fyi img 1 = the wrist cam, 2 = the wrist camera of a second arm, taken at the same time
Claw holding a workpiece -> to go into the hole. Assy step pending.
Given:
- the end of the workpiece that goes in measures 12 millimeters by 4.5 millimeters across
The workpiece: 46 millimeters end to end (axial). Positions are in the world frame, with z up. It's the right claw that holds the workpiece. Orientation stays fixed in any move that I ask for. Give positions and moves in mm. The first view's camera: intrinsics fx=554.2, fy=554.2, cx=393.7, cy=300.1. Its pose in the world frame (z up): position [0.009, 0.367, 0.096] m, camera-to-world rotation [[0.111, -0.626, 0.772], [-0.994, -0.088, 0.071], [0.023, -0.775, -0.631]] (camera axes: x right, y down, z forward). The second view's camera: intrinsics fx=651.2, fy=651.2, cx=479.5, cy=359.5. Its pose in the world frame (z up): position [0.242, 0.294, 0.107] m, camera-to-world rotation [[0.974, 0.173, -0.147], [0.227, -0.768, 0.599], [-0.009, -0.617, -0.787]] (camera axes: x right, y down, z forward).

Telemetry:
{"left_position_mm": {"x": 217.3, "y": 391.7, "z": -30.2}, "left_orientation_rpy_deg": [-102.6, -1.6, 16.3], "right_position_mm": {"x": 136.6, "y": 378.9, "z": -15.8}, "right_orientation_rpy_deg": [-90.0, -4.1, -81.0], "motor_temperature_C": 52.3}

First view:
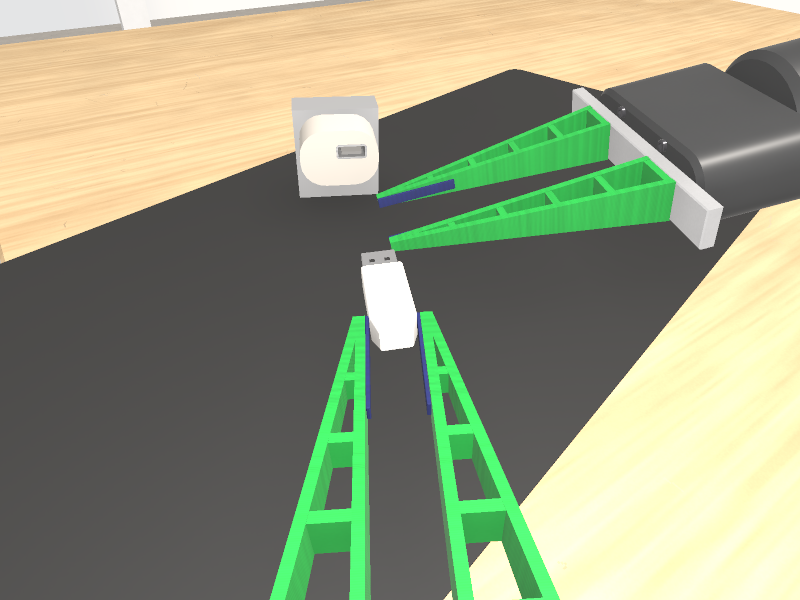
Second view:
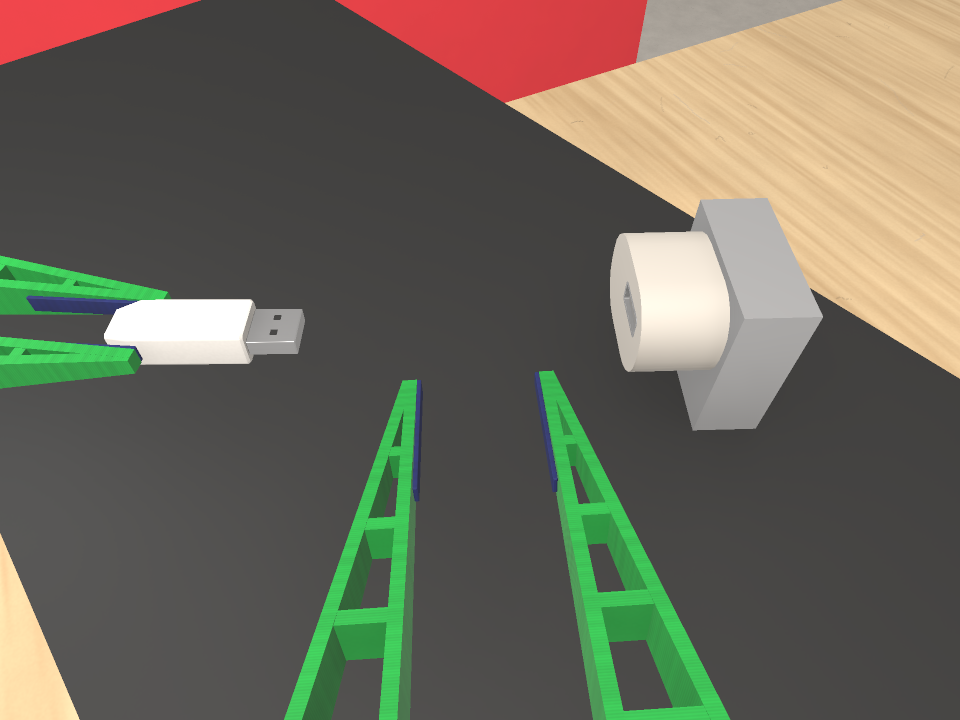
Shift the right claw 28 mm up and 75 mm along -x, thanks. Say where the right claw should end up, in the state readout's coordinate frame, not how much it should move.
{"x": 61.6, "y": 378.9, "z": 12.2}
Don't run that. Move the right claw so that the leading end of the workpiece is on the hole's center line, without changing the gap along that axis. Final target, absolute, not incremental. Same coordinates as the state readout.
{"x": 136.0, "y": 381.2, "z": -13.2}
